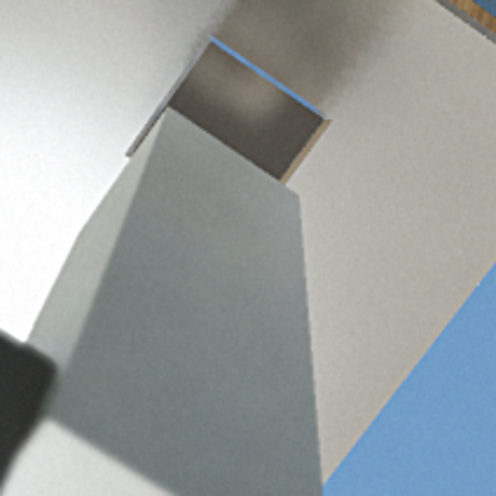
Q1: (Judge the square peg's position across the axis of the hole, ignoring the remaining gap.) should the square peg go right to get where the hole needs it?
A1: yes
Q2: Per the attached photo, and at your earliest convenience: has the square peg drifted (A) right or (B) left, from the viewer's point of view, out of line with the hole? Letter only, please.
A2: B
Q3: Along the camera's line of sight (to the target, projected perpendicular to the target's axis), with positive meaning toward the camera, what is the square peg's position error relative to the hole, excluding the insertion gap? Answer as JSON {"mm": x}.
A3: {"mm": -3.3}
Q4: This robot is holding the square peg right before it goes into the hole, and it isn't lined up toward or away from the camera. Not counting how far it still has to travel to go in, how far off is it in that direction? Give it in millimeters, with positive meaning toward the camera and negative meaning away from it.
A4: -3.3 mm
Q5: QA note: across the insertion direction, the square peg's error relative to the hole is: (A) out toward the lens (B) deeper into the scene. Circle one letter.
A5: B
